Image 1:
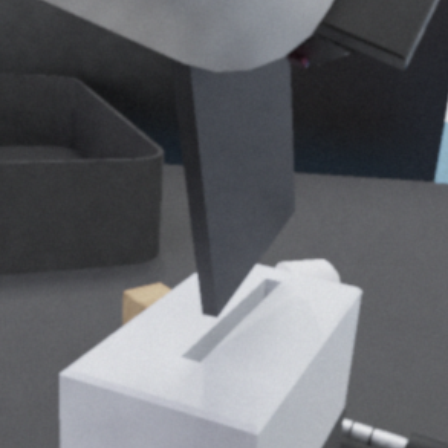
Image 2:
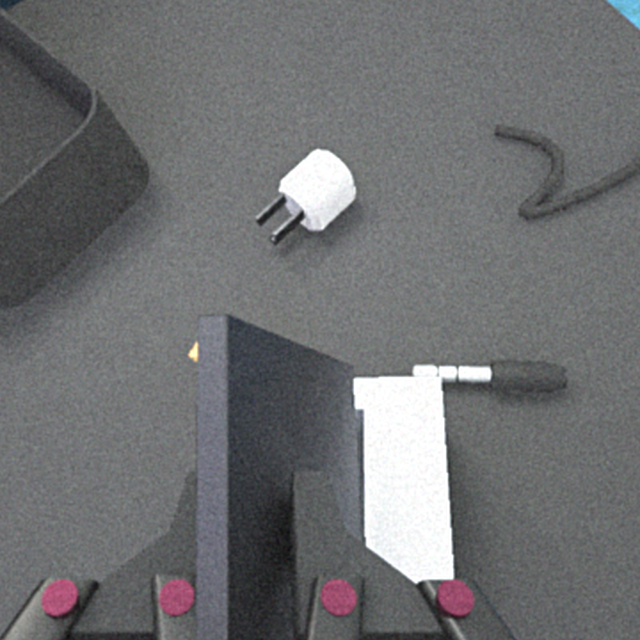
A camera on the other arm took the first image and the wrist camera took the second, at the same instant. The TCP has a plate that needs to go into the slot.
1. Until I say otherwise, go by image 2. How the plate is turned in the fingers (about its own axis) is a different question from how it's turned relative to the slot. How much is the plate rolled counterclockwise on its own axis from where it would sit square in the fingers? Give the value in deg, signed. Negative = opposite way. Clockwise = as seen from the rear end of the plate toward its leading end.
+1
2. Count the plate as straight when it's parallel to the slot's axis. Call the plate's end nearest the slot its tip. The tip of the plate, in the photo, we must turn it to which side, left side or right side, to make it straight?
left
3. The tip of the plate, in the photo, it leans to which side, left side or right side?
right
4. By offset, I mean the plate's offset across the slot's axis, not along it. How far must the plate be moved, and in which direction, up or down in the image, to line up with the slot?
8.0 mm down
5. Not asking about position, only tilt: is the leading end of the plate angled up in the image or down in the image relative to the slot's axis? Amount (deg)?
Up, 13 deg
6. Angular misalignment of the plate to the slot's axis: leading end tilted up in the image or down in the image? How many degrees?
Up, 13 deg
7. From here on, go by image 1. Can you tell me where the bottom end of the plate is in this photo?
(253, 258)
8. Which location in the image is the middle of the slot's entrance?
(237, 314)
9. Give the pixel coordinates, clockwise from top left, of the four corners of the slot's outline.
(180, 357), (265, 277), (282, 281), (200, 362)
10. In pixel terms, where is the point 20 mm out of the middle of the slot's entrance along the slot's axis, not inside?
(243, 246)
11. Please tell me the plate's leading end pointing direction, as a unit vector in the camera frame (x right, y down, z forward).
[0.05, 0.84, 0.54]
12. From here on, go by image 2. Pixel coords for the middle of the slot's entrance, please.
(355, 507)
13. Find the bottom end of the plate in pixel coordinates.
(350, 470)
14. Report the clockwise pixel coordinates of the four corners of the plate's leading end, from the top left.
(338, 366), (354, 365), (362, 582), (346, 581)
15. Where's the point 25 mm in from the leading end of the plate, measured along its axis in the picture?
(329, 480)
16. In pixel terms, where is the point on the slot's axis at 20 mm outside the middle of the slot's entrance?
(346, 499)
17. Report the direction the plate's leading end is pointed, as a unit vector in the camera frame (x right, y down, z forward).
[0.33, 0.17, 0.93]
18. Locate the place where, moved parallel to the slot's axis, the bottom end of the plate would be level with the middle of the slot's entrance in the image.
(356, 478)
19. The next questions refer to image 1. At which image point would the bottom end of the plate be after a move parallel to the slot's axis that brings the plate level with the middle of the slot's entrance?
(249, 304)
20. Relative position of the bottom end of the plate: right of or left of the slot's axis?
Right
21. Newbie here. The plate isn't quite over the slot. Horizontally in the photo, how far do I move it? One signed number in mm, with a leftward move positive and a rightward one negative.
+3.0 mm
